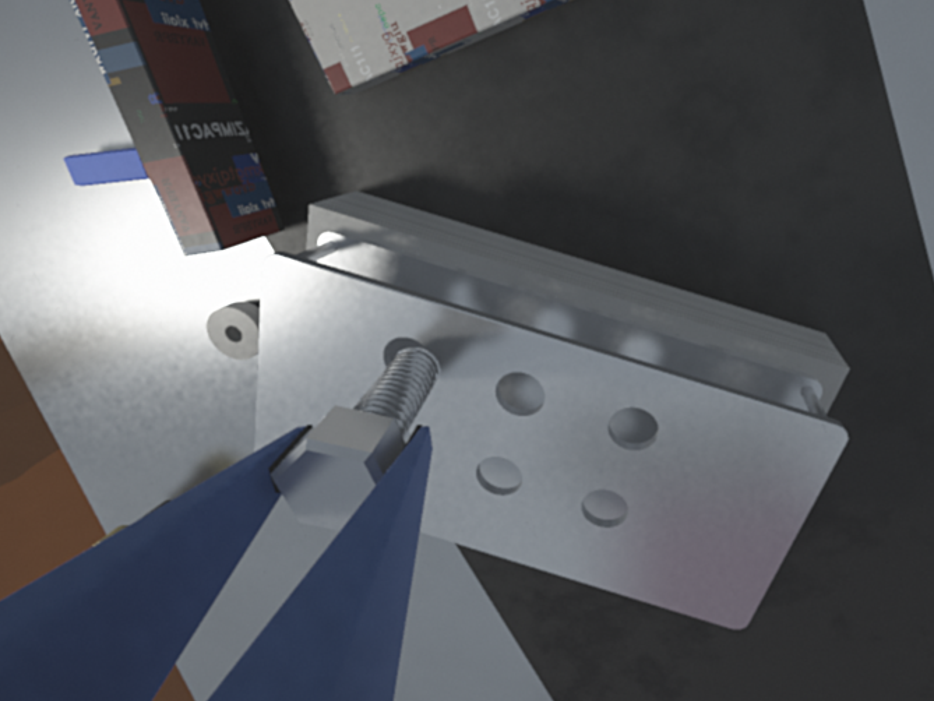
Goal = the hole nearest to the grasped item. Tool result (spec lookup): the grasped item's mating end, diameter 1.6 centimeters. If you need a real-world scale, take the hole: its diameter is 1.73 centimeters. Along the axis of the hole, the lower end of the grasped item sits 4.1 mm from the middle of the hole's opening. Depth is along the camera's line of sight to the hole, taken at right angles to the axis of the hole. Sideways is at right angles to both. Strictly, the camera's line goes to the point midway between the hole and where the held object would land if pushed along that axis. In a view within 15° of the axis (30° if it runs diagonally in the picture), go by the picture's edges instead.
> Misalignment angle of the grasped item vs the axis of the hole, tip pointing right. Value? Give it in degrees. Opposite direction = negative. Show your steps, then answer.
Tip at [417, 367]
50 mm back along its center line: [339, 480]
If it were straight, that would be at [316, 474]
The difference has a component of 20.2 px right
At about 4.29 px/mm, that's 20.2 / 4.29 = 4.7 mm
Its rear end leans asin(4.7 / 50) = 5° that way, so its tip points left
So: -5
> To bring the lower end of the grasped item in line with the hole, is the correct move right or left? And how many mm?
left, 4.0 mm
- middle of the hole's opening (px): [407, 359]
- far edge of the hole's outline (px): [392, 374]
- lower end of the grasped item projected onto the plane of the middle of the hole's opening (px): [423, 361]
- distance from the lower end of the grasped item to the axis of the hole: 5.5 mm
